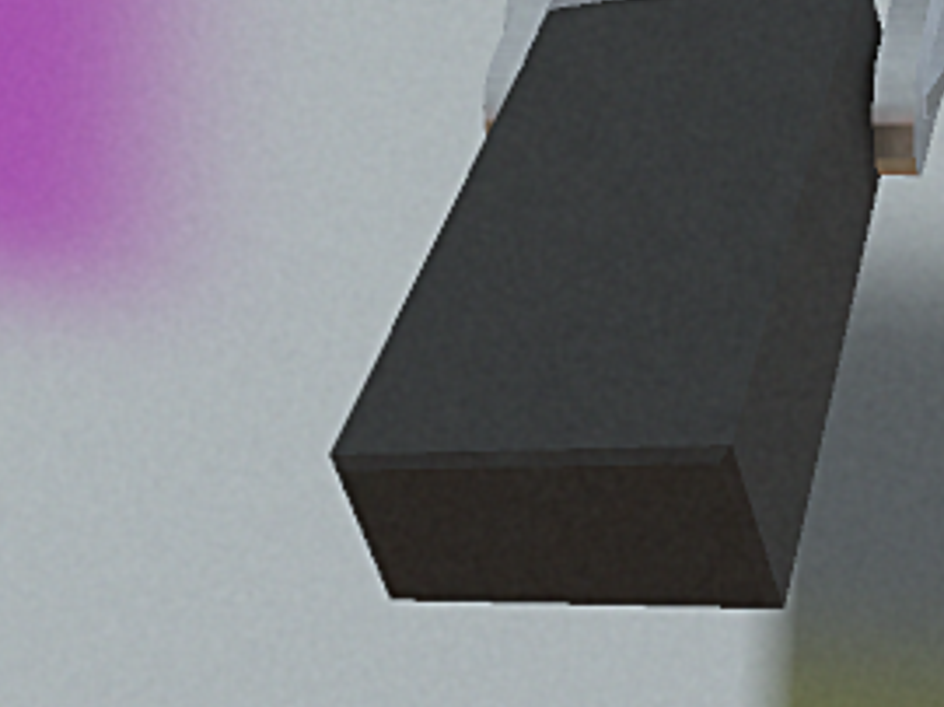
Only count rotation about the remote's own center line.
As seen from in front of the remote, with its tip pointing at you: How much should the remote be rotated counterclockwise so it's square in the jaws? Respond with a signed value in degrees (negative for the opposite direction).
-9
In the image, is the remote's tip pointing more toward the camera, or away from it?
toward
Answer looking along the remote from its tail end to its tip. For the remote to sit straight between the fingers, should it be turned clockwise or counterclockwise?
counterclockwise
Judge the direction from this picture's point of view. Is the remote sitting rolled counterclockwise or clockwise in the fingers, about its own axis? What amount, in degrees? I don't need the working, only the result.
9 degrees counterclockwise
